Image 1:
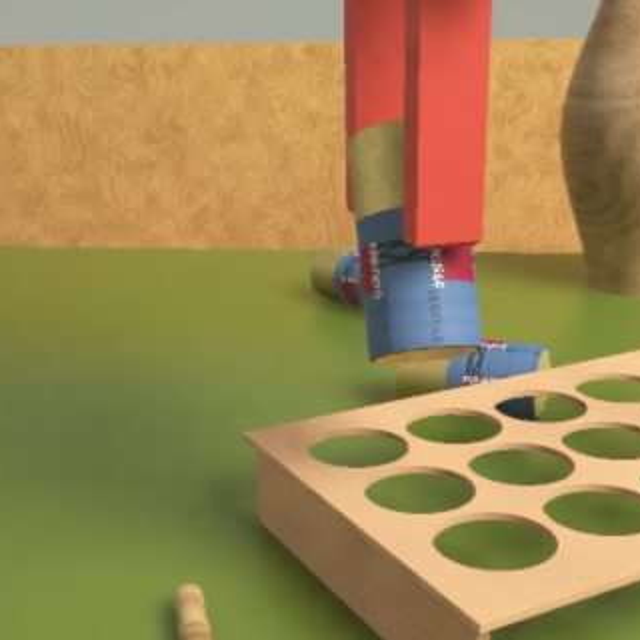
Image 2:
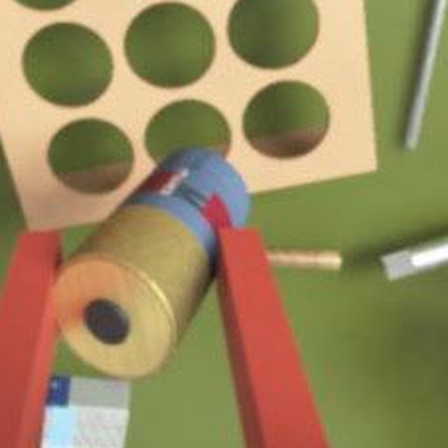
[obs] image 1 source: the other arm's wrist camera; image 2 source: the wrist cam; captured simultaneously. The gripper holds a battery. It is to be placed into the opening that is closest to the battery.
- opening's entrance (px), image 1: [419, 488]
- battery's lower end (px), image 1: [426, 355]
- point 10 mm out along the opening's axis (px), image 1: [420, 450]
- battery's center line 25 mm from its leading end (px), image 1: [415, 246]
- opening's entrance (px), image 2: [187, 139]
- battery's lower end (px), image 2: [200, 195]
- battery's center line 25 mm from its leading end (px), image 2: [162, 246]
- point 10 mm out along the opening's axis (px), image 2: [190, 155]
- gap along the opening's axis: 34 mm
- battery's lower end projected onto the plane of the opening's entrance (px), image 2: [189, 137]
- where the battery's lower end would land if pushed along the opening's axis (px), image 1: [423, 489]
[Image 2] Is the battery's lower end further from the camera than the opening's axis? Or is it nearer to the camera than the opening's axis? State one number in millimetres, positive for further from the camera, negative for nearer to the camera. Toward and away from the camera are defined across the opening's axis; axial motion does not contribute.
-1
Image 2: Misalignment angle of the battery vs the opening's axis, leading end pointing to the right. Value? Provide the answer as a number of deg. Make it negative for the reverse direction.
23.9
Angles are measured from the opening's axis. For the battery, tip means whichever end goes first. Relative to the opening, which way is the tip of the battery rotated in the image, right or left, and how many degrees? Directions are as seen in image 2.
Right, 23.9 degrees
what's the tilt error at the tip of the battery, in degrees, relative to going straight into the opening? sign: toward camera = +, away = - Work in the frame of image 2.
-7.4°
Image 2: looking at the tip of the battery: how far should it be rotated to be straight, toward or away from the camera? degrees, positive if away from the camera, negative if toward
-7.4°
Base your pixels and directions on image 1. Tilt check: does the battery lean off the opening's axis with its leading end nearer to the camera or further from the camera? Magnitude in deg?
nearer, 24.1 deg
